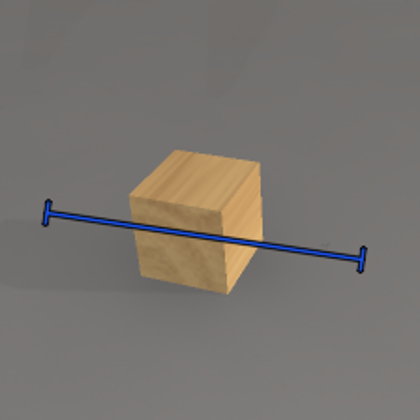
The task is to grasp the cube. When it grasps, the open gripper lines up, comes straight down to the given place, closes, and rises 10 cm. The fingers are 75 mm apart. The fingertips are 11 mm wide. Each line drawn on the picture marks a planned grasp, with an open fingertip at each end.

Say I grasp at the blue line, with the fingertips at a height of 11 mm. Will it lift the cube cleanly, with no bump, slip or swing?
Yes.
